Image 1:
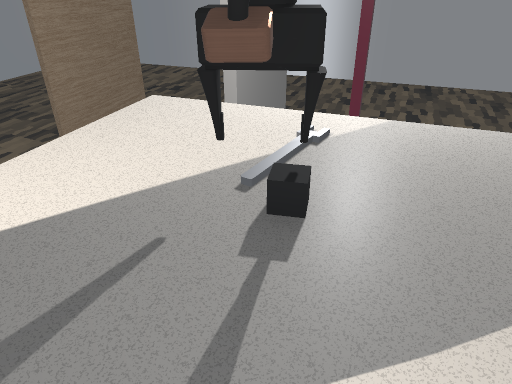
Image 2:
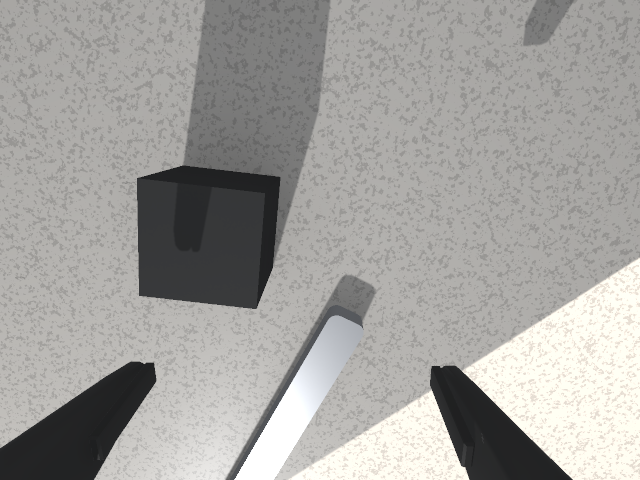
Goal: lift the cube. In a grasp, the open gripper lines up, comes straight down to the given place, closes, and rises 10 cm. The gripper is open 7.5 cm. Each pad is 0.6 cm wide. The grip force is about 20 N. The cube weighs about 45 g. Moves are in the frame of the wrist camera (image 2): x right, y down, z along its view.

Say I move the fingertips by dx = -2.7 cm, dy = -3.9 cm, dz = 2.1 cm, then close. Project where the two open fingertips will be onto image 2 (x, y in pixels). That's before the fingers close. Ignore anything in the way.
[99, 232] and [327, 233]

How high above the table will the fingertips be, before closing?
2.5 cm

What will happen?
It's held firmly, and lifts cleanly.
